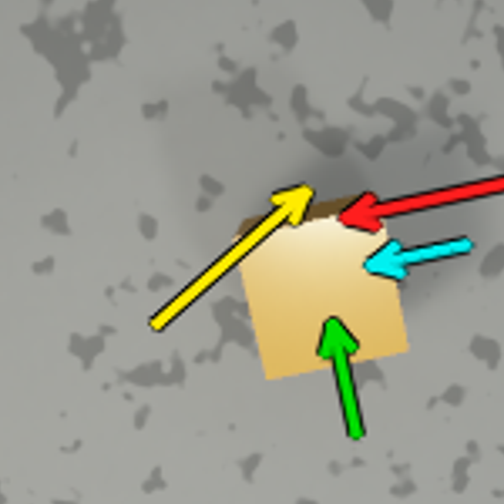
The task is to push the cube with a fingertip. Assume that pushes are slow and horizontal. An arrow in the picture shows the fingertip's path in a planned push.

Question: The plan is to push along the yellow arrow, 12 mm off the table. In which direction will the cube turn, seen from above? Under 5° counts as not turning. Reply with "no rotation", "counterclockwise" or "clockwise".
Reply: clockwise
